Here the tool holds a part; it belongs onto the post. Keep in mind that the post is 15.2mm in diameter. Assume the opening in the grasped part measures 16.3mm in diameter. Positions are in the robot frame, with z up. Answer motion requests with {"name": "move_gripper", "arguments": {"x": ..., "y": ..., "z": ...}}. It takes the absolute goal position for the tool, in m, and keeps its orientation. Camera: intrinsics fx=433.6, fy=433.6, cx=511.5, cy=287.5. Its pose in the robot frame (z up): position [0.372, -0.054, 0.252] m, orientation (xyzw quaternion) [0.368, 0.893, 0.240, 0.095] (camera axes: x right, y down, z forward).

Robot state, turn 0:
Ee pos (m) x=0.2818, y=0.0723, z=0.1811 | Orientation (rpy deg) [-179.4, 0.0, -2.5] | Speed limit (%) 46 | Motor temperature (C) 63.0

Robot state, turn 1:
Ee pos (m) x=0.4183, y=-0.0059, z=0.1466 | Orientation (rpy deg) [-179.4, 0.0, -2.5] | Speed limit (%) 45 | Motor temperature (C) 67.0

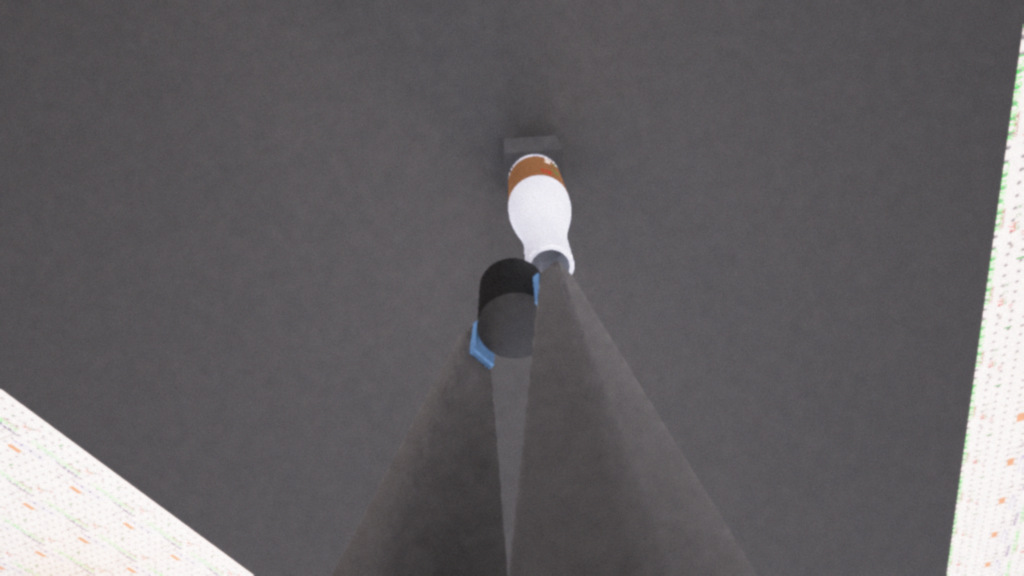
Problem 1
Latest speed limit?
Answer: 45%
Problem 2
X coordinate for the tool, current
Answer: 0.4183
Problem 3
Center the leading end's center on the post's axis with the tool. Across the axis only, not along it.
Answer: {"name": "move_gripper", "arguments": {"x": 0.4054, "y": -0.0020, "z": 0.1466}}
